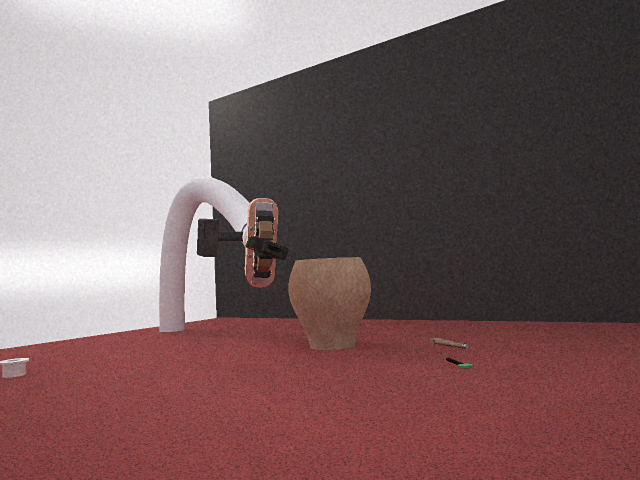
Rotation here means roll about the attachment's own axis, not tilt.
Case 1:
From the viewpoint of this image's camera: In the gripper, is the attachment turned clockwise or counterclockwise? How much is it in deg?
clockwise, 19°

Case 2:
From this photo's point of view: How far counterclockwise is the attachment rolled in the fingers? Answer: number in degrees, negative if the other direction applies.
-19

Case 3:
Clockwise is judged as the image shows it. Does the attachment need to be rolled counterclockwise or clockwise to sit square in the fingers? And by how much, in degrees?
counterclockwise, 19°
